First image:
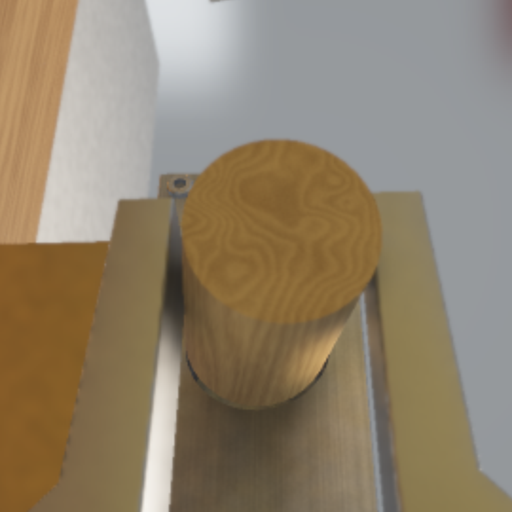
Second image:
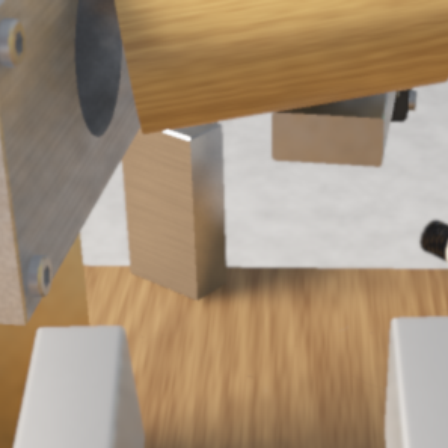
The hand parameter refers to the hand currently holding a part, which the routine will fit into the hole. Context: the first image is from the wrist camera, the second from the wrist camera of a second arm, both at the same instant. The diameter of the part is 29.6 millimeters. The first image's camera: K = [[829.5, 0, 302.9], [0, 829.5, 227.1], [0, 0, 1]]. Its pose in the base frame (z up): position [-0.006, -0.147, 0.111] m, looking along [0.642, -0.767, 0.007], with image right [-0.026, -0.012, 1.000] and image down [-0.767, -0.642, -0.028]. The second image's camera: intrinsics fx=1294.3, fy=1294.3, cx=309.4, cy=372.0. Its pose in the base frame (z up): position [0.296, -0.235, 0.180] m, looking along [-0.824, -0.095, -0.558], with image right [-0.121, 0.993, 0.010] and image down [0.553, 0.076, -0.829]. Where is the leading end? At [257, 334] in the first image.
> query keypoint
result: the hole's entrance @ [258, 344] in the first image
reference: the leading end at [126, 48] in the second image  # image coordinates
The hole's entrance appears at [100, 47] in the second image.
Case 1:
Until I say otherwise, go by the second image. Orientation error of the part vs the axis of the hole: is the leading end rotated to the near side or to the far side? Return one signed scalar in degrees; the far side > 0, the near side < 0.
-12
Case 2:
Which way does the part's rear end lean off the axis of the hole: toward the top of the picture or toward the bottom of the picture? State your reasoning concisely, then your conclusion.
Leading end at [126, 48]
30 mm back along its center line: [298, 19]
If it were straight, that would be at [300, 57]
The difference has a component of 38.7 px toward the top of the picture
At about 6.05 px/mm, that's 38.7 / 6.05 = 6.4 mm
Its rear end leans asin(6.4 / 30) = 12° that way, so its leading end points toward the bottom of the picture
So: up
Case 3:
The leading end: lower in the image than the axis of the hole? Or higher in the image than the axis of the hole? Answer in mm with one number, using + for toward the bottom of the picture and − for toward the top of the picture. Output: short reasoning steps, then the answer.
Leading end at [126, 48], hole at [100, 47]
Gap along the axis ≈ 4.6 mm
Pushed straight in, it lands at [100, 46]
Its miss has a component of 0.7 px toward the top of the picture
Scale that way ≈ 6.01 px/mm
Offset = 0.7 / 6.01 = 0.1 mm
So: -0.1
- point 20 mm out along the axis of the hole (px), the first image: [252, 288]
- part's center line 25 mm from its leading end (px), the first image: [267, 292]
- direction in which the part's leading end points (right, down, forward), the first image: [-0.12, 0.41, 0.90]
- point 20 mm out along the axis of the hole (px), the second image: [215, 53]
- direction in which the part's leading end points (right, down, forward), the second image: [-0.98, 0.18, -0.06]
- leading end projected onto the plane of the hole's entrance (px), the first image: [258, 345]
